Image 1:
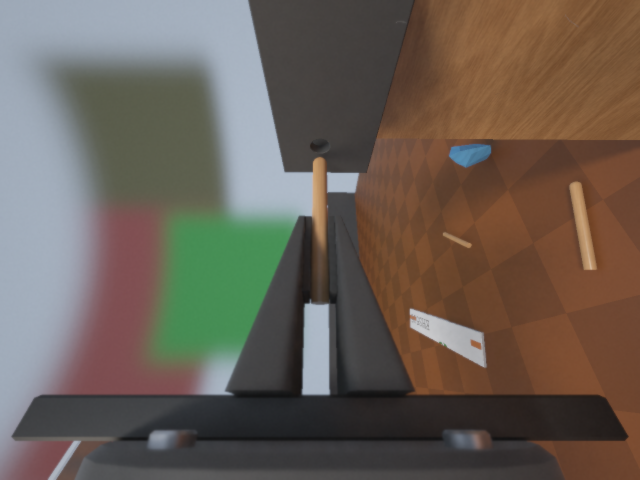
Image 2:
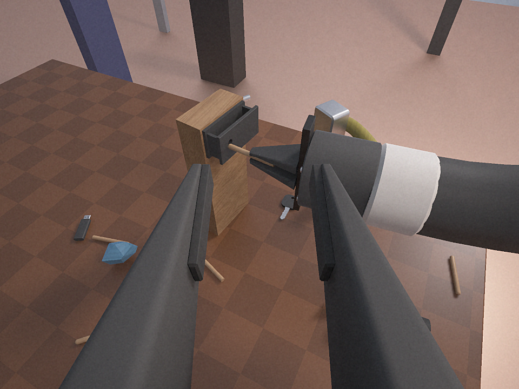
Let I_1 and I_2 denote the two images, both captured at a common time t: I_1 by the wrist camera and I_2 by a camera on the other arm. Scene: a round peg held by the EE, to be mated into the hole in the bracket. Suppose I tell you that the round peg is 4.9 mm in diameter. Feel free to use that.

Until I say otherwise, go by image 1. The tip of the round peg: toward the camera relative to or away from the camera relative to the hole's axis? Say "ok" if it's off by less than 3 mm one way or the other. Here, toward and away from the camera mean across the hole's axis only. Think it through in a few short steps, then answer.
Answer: Image 1: tip at (320, 159), hole at (320, 146)
Image 2: tip at (228, 145), hole at (230, 142)
Let g be the gap along the axis, d the offset away from image 1's camera, and s the offset to the right in image 1
s ≈ 0.0 mm
In image 1 it looks 4.2 mm out along the axis: 0.73 g + 0.69 d = 4.2
In image 2 it looks -0.6 mm out along the axis: 0.86 g - 0.36 d + 0.37 s = -0.6
Solving: g = 1.3 mm, d = 4.7 mm
Answer: Away
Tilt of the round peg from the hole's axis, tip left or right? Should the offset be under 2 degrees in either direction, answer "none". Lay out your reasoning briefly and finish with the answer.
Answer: Tip at (320, 159)
30 mm back along its center line: (320, 236)
If it were straight, that would be at (319, 238)
The difference has a component of 0.9 px right
At about 3.31 px/mm, that's 0.9 / 3.31 = 0.3 mm
Its tail end leans asin(0.3 / 30) = 1° that way, so its tip points left
Answer: none
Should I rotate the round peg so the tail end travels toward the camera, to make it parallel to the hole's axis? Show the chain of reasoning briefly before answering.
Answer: Tip at (320, 159)
30 mm back along its center line: (320, 236)
If it were straight, that would be at (319, 238)
The difference has a component of 1.4 px toward the camera
At about 1.29 px/mm, that's 1.4 / 1.29 = 1.1 mm
Its tail end leans asin(1.1 / 30) = 2° that way, so its tip points away from the camera
Answer: No
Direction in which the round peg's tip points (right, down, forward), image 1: [0.00, -0.91, 0.41]
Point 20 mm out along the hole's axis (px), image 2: (247, 150)
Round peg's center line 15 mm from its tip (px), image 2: (241, 151)
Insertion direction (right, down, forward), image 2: [-0.83, -0.41, 0.37]
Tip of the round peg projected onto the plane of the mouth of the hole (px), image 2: (227, 145)
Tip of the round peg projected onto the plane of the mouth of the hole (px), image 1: (320, 156)
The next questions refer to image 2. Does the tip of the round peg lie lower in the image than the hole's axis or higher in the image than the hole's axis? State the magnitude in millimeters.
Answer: 3.3 mm lower
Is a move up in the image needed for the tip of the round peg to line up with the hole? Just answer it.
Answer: Yes
